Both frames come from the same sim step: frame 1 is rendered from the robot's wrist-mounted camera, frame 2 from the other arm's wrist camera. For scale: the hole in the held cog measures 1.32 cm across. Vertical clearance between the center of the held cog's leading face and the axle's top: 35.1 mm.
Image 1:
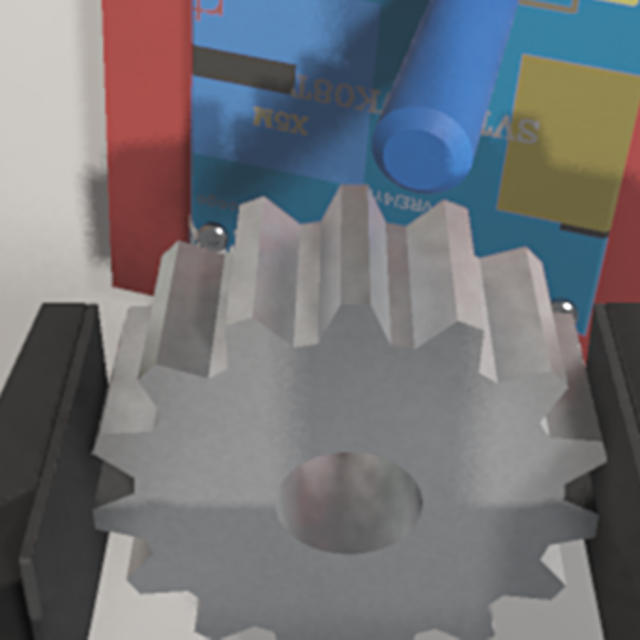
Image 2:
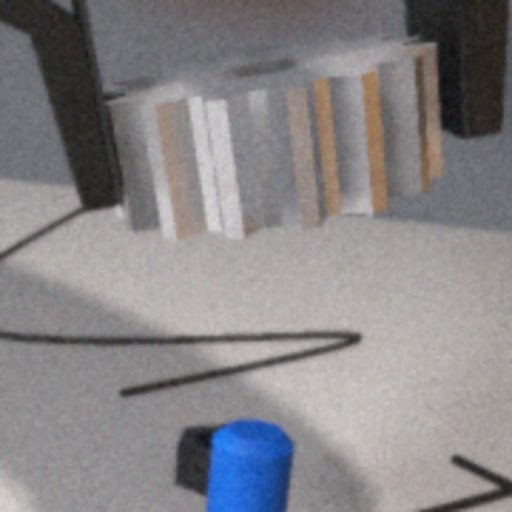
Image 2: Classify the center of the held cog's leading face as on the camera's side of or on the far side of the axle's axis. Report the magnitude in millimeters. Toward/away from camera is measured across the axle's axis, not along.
far side, 2.8 mm

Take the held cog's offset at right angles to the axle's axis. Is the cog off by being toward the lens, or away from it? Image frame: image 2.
Away from the lens, 2.8 mm.
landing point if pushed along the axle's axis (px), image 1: (417, 179)
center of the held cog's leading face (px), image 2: (277, 191)

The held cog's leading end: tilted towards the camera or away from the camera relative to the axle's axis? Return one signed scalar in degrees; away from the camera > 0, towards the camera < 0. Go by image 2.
3

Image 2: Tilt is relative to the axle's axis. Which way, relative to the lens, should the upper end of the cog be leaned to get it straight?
Away from the lens
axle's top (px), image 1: (418, 159)
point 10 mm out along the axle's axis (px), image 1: (401, 206)
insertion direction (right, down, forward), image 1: [0.24, -0.49, 0.84]
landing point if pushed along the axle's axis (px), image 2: (252, 422)
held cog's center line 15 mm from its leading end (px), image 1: (349, 491)
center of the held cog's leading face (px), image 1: (348, 373)
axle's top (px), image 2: (255, 429)

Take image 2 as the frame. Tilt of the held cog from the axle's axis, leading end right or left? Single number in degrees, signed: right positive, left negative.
14
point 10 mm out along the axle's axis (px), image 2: (262, 367)
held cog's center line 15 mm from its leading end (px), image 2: (264, 79)
